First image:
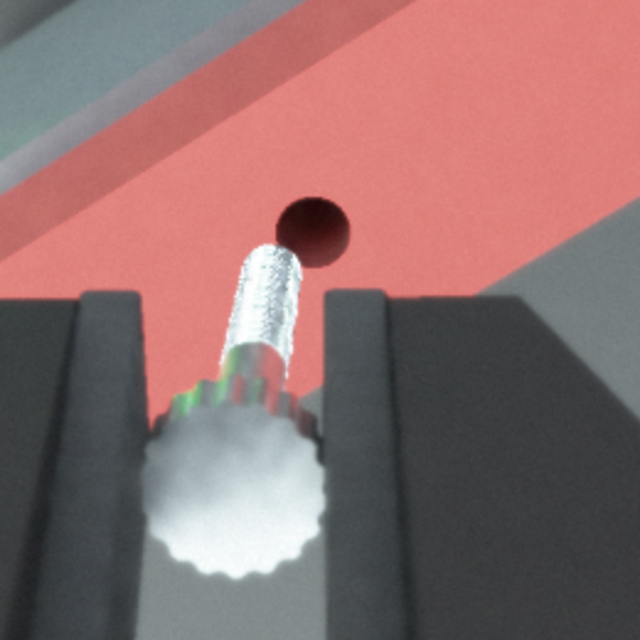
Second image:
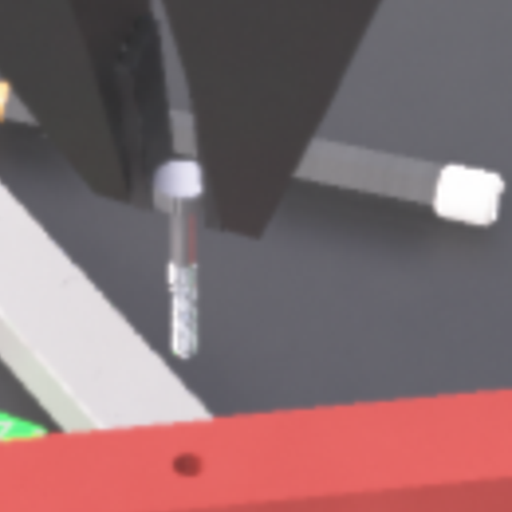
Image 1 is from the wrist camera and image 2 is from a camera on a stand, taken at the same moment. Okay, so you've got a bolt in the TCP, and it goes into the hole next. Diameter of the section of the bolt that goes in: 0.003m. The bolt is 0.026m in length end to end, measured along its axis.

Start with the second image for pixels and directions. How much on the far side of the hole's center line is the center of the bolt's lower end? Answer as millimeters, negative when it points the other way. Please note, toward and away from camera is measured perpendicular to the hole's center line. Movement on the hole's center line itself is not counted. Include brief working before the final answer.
The second image: tip at (185, 349), hole at (188, 464)
The first image: tip at (272, 271), hole at (313, 232)
Let g be the gap along the axis, d the offset away from the second image's camera, and s the offset to the right in the second image
s ≈ -1.1 mm
In the second image it looks 14.3 mm out along the axis: 0.74 g + 0.67 d = 14.3
In the first image it looks 1.8 mm out along the axis: 0.29 g - 0.91 d - 0.29 s = 1.8
Solving: g = 16.1 mm, d = 3.5 mm
=> 3.5
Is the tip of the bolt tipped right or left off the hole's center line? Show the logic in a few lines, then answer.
Tip at (185, 349)
20 mm back along its center line: (182, 220)
If it were straight, that would be at (190, 222)
The difference has a component of 7.9 px left
At about 8.28 px/mm, that's 7.9 / 8.28 = 1.0 mm
Its rear end leans asin(1.0 / 20) = 3° that way, so its tip points right
=> right
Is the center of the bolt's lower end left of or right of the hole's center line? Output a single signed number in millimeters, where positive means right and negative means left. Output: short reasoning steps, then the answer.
Tip at (185, 349), hole at (188, 464)
Gap along the axis ≈ 16.1 mm
Pushed straight in, it lands at (180, 446)
Its miss has a component of 8.8 px left
Scale that way ≈ 7.83 px/mm
Offset = 8.8 / 7.83 = 1.1 mm
=> -1.1
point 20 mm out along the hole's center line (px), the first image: (318, 352)
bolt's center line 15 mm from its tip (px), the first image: (251, 380)
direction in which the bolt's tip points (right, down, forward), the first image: [0.10, -0.29, 0.95]
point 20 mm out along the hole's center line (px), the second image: (194, 344)
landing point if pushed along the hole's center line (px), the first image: (274, 184)
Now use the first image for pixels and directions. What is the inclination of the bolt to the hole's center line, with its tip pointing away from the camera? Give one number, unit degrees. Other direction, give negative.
0
